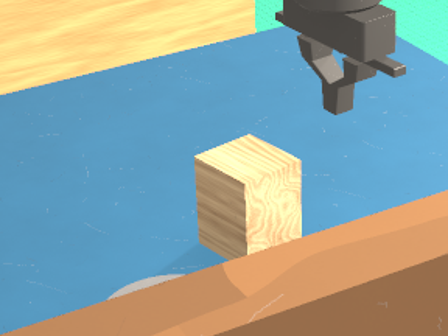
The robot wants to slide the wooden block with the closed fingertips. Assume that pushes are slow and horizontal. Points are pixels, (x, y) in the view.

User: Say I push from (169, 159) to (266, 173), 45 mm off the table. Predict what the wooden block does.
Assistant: It slides, and turns clockwise by about 30° (seen from above).
